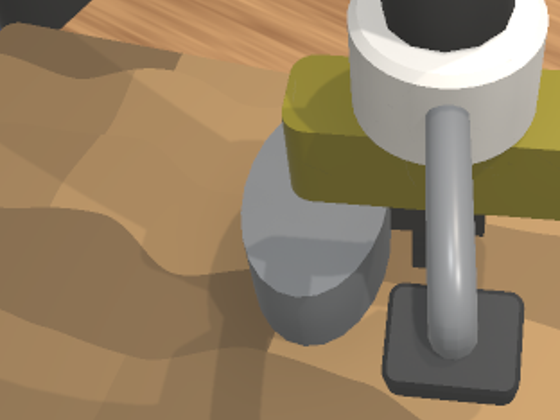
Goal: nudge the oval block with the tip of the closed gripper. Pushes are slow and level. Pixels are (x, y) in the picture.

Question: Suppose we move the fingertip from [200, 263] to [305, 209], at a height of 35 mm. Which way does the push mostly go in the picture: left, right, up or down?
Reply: right

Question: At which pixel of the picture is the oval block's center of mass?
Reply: [319, 221]

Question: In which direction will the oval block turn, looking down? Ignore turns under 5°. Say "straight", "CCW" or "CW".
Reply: straight
